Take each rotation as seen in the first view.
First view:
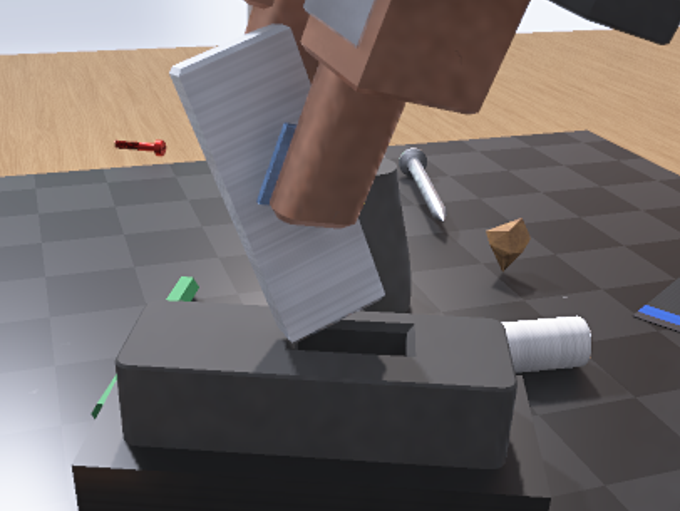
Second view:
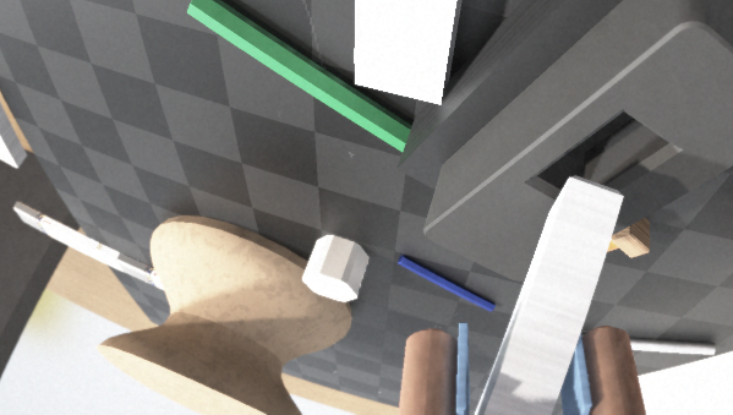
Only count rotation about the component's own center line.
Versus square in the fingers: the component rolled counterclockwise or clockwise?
clockwise

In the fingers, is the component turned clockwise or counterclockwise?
clockwise
